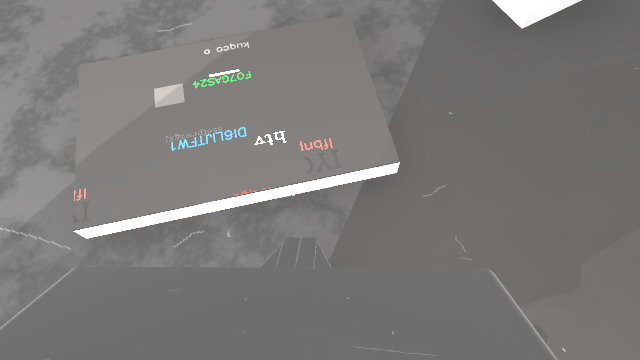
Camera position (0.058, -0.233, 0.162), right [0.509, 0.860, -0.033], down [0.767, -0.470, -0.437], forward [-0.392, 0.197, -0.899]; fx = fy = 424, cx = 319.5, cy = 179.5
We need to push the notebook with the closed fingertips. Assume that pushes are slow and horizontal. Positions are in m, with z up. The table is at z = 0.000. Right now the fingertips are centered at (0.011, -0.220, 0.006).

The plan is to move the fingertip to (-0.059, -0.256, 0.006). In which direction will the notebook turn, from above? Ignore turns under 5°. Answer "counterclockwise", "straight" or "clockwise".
clockwise
